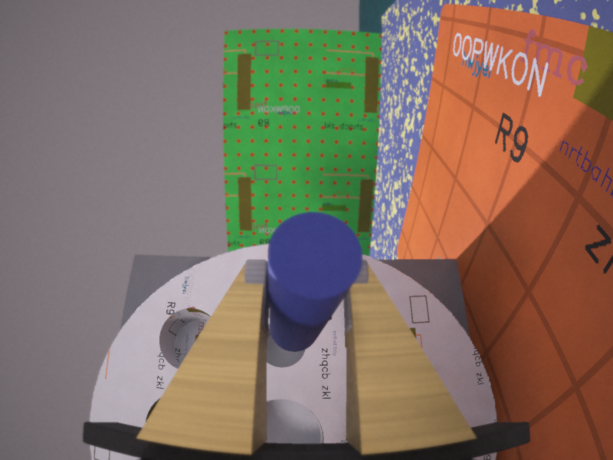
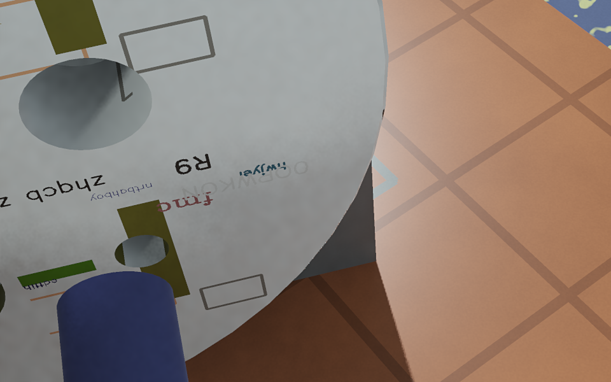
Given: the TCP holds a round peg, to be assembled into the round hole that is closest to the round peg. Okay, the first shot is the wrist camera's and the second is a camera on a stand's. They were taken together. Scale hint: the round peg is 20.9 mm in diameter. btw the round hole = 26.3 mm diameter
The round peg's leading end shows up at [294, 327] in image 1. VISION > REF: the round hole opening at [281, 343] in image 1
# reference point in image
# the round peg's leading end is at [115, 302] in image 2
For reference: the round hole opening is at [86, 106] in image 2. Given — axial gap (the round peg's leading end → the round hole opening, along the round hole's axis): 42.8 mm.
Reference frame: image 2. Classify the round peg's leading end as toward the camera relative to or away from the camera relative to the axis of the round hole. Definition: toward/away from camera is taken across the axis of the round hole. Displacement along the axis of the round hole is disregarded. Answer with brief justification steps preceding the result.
Tip at [115, 302], round hole at [86, 106]
Gap along the axis ≈ 42.8 mm
Pushed straight in, it lands at [93, 129]
Its miss has a component of 23.9 px away from the camera
Scale that way ≈ 3.4 px/mm
Offset = 23.9 / 3.4 = 7.0 mm
So: Away

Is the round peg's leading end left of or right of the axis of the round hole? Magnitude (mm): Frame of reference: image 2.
0.8 mm right

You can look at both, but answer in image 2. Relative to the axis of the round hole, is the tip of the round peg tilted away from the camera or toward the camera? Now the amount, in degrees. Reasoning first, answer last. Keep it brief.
If it were straight, the round peg would be seen about 57° from end-on
It's seen about 61° from end-on
Its tail end leans 61 - 57 = 4° away from the camera, so its tip points toward the camera
So: 4 degrees toward
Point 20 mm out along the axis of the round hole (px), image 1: [280, 336]
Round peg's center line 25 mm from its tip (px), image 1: [298, 312]
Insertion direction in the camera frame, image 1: [-0.03, 0.49, 0.87]
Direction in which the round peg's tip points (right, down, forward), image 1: [-0.09, 0.48, 0.87]
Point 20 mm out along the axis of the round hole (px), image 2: [96, 181]
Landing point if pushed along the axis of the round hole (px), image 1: [294, 344]
